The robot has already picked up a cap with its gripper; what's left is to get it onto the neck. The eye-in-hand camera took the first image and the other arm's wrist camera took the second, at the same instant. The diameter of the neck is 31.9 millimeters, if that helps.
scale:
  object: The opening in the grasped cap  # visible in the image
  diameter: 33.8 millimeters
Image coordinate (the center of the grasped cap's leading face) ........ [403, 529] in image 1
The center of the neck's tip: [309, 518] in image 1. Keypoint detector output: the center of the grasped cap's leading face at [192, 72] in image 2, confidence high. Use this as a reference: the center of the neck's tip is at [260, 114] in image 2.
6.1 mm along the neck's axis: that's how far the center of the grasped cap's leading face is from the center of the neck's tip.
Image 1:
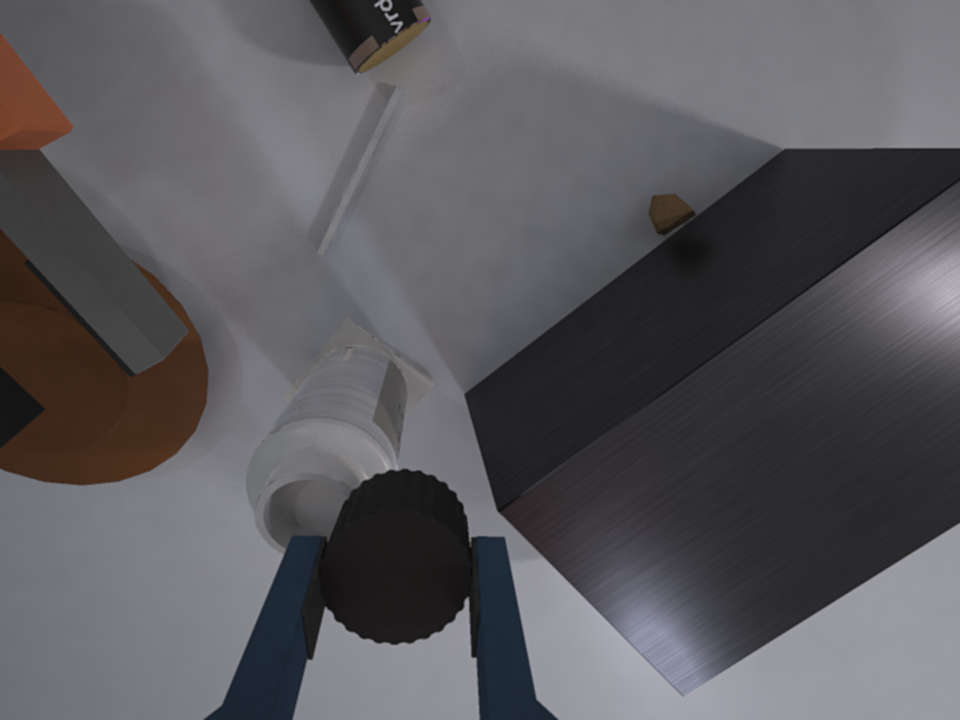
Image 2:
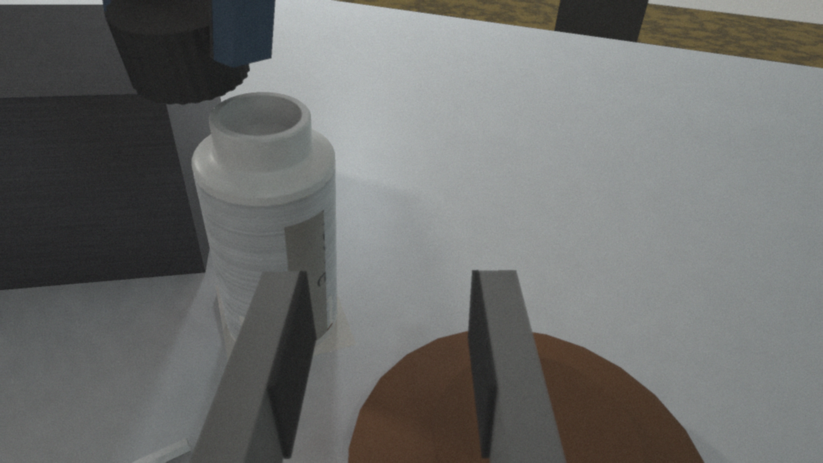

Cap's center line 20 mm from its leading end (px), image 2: [174, 13]
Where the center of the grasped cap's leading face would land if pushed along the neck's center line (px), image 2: [195, 89]
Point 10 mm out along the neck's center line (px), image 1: [300, 540]
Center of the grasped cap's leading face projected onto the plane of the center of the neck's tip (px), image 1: [404, 516]
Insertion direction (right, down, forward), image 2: [-0.08, 0.75, 0.65]
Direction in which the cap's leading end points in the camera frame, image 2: [-0.03, 0.68, 0.73]
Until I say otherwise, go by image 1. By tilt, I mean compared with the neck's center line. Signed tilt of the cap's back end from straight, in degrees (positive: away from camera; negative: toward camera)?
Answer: -6°
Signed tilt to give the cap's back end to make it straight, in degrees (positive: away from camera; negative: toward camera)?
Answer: +6°
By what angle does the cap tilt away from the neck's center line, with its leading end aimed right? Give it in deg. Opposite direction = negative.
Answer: 2
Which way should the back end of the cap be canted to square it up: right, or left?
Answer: It should be canted right.
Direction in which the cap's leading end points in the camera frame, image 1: [-0.06, -0.20, 0.98]
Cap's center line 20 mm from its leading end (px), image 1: [397, 572]
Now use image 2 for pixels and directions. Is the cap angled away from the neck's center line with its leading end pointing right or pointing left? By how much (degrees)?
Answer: Right, 5°
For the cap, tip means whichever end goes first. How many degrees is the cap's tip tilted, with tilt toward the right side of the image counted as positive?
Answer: 5°
